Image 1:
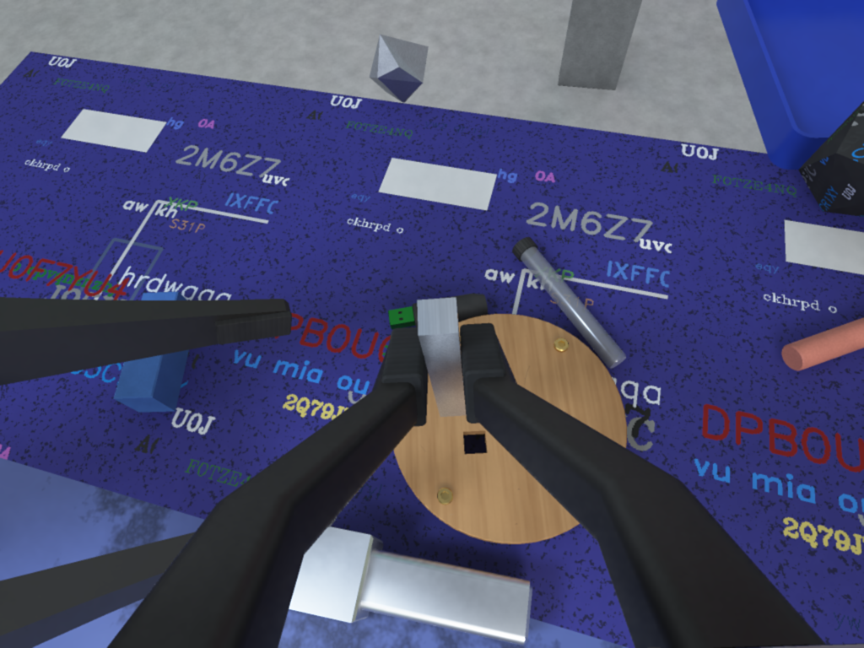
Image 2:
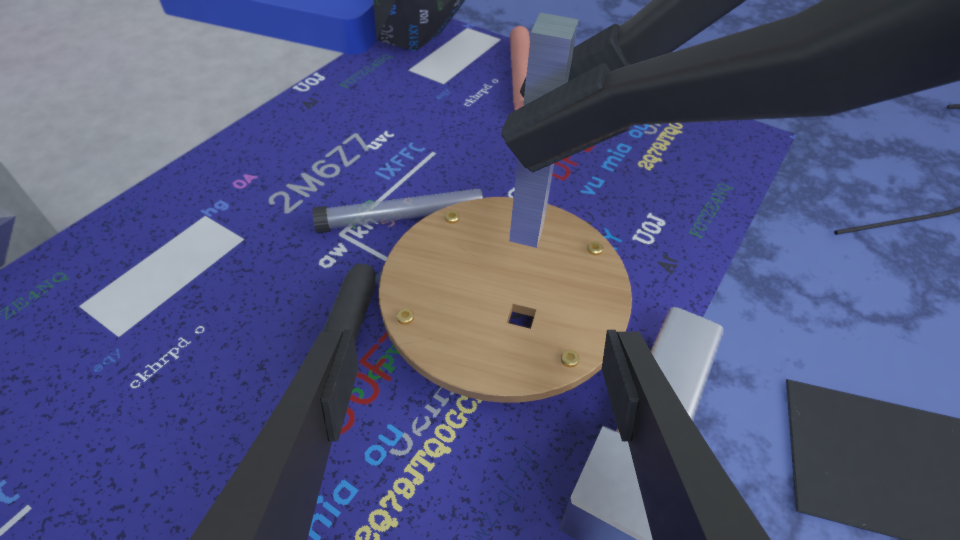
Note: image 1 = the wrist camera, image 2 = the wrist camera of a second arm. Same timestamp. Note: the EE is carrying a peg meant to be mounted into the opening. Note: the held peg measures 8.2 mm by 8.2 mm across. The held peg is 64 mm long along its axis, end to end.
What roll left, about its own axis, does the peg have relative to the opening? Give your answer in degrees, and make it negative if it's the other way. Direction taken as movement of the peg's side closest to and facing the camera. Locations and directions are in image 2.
0
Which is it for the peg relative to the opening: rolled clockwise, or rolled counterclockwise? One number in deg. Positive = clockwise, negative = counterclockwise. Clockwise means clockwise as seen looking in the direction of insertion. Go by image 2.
0
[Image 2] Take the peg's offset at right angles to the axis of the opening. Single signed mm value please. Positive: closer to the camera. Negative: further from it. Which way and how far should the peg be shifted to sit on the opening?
-7.8
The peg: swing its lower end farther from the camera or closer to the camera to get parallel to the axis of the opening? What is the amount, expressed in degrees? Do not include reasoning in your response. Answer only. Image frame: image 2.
closer, 2 deg
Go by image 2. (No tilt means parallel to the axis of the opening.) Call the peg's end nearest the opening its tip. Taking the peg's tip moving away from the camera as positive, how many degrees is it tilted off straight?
2°
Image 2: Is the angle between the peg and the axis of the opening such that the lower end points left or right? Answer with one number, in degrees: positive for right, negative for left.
-1
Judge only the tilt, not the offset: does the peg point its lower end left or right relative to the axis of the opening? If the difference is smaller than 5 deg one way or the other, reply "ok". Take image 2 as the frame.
ok
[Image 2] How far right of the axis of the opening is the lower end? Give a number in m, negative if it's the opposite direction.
-0.0012
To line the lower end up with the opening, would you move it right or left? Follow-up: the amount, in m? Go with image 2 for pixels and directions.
right, 0.0012 m
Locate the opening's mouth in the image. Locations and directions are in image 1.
x=475, y=442
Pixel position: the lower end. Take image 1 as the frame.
x=452, y=403
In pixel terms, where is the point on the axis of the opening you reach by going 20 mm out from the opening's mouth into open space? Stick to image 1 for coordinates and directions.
x=475, y=428
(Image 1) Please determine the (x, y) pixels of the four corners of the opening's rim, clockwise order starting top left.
x=463, y=431, x=485, y=430, x=487, y=453, x=464, y=454
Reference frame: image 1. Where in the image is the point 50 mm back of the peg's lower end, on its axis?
x=441, y=342
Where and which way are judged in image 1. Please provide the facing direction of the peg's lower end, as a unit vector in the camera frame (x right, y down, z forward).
[0.08, 0.42, 0.90]
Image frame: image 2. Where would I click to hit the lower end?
x=526, y=234
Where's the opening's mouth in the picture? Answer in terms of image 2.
x=521, y=316
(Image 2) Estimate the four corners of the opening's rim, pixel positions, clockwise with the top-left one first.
x=512, y=303, x=536, y=309, x=530, y=328, x=506, y=322
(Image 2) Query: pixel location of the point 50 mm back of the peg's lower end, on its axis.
x=547, y=84
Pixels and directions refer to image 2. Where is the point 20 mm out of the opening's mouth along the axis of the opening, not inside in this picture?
x=525, y=281
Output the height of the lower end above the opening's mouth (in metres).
0.0514 m
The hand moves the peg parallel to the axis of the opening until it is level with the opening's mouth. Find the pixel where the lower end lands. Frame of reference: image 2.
x=516, y=333
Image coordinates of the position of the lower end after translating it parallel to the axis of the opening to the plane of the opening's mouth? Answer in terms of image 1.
x=455, y=443
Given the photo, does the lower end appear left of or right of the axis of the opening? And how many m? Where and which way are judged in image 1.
left, 0.0079 m
